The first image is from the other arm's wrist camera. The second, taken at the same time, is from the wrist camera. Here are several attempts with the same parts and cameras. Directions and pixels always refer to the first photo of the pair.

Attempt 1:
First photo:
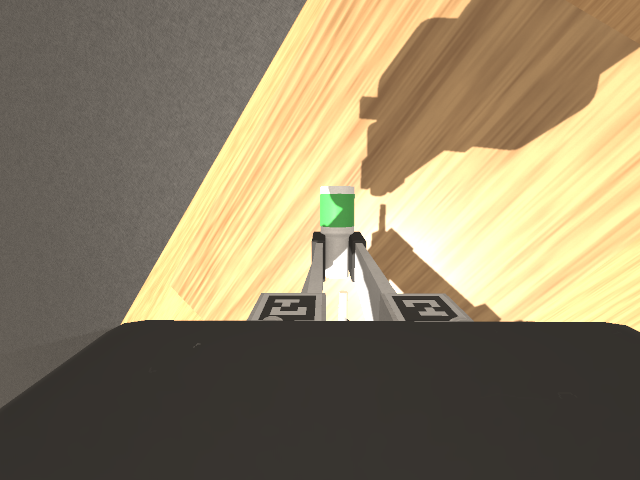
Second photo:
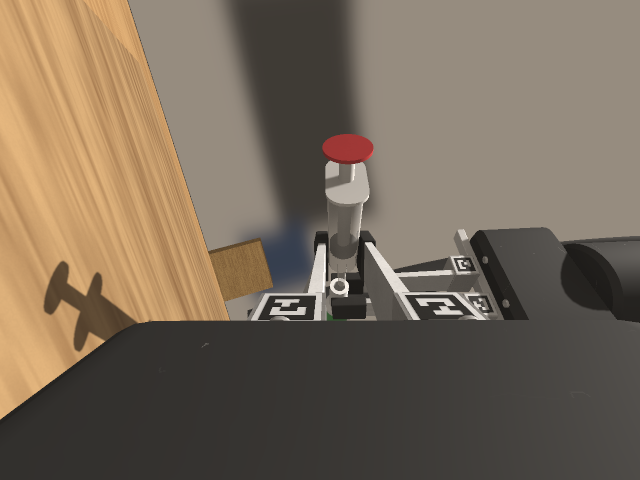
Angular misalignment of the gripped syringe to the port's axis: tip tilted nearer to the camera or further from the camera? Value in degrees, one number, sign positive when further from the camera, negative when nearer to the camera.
-2

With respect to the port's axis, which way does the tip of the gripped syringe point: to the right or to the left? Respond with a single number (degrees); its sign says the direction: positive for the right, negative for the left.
1

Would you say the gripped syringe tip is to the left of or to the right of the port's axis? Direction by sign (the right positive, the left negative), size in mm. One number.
4

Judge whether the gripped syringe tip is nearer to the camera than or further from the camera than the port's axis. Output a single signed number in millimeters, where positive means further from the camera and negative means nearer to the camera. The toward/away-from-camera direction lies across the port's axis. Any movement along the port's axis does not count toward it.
0

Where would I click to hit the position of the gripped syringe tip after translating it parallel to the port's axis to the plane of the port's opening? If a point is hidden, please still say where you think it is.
(343, 276)

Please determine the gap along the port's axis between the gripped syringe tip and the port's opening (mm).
9 mm

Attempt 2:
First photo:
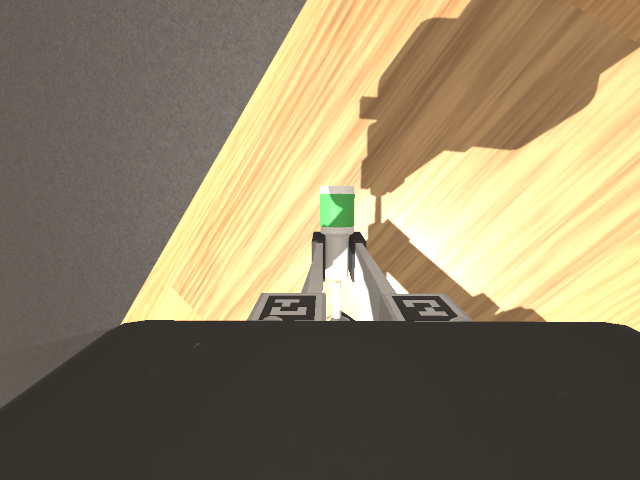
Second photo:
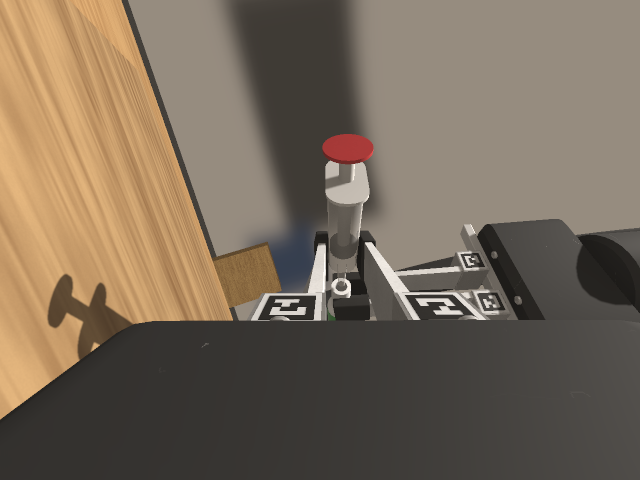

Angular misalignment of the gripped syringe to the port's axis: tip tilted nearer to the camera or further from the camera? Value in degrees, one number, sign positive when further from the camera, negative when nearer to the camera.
0

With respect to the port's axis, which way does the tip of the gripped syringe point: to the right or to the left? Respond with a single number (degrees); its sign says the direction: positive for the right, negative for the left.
0

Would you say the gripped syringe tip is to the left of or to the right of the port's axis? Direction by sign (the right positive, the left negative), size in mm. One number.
0

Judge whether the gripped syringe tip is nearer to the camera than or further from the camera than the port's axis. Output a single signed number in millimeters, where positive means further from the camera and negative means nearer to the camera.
0

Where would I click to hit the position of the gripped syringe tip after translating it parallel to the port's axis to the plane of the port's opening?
(336, 276)

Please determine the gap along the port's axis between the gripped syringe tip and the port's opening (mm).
3 mm

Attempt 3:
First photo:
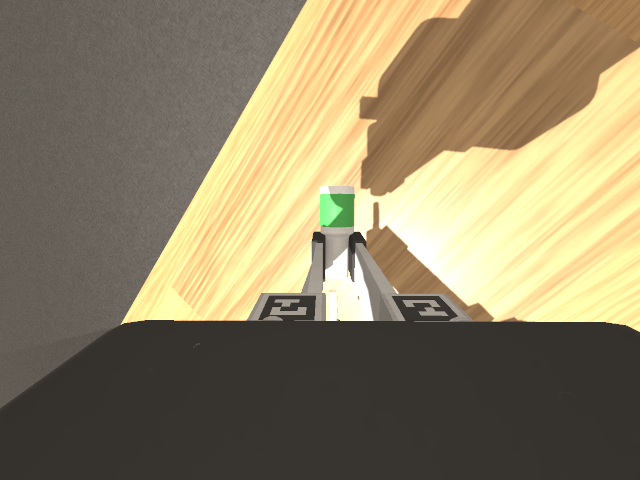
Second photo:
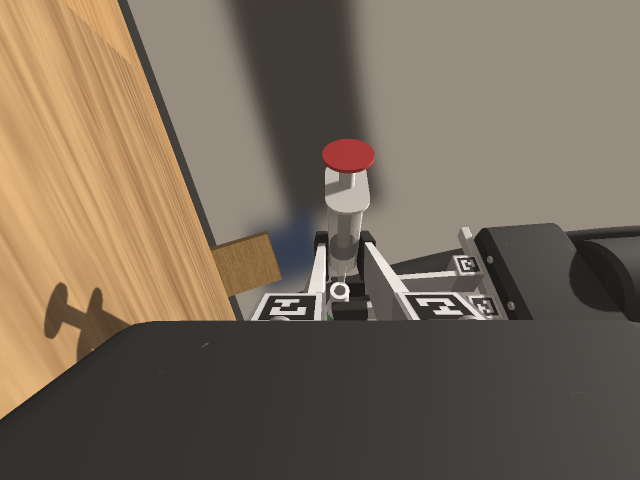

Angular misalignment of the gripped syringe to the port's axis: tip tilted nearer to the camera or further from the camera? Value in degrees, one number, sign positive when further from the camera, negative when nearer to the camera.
0

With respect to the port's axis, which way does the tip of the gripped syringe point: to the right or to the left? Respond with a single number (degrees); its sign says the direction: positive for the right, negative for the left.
-1

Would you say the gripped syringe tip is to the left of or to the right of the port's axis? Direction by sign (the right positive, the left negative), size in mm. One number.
-2

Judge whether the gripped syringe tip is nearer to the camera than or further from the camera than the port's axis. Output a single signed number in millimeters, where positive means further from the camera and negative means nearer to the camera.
-1

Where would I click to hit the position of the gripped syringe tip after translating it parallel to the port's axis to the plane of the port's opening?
(333, 276)

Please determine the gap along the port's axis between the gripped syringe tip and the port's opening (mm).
9 mm

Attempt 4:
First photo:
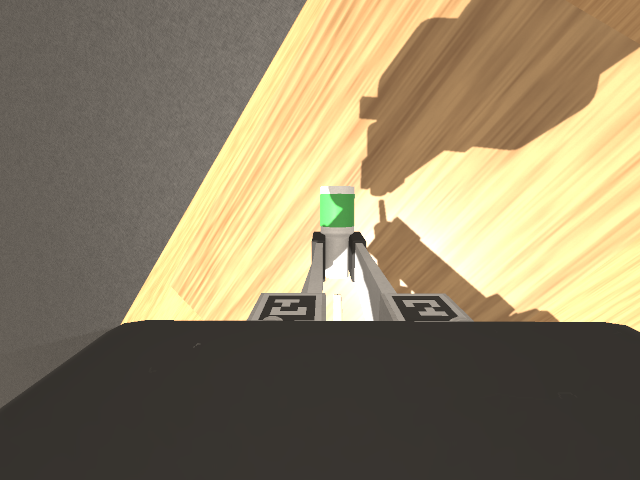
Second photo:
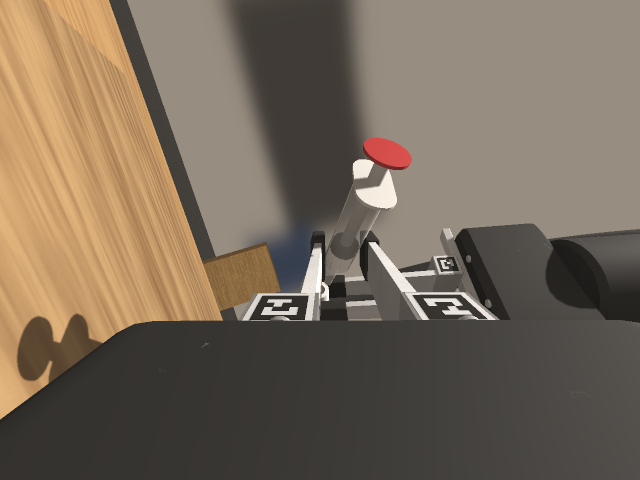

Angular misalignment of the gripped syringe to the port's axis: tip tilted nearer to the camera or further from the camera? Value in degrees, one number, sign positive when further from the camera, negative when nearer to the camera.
15

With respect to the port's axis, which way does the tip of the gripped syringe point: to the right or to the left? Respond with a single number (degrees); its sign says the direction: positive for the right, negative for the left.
-1

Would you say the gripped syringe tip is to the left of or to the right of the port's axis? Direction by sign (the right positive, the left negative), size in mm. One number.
0

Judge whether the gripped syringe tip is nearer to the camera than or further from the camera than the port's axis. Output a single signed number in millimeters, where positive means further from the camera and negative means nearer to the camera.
-6

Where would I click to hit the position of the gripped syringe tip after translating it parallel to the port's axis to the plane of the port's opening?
(337, 278)

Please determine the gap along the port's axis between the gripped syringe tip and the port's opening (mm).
9 mm

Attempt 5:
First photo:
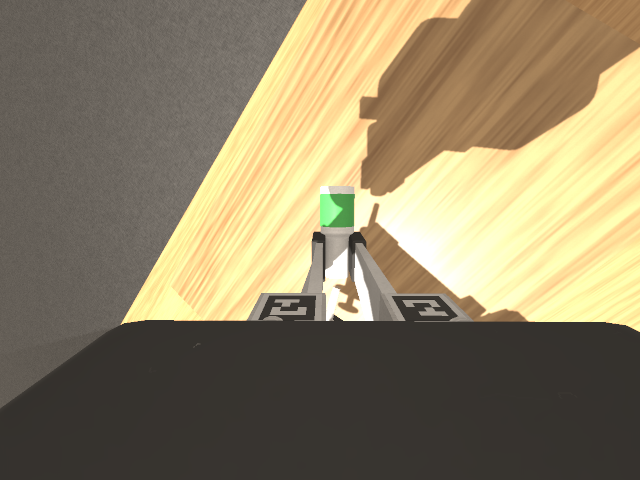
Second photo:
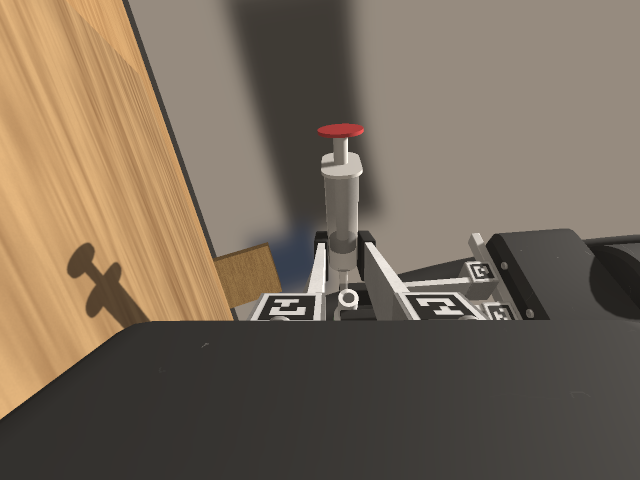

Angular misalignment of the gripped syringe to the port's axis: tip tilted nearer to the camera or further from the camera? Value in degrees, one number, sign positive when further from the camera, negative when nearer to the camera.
-1

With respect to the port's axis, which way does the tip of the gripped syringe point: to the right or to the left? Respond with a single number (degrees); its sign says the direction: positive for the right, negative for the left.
14

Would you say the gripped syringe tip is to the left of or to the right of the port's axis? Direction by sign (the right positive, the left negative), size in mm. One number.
0

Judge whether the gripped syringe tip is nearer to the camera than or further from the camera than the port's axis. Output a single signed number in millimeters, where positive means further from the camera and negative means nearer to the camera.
3

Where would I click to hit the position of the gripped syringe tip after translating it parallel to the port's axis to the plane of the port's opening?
(337, 274)

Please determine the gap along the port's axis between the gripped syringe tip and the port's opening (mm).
8 mm
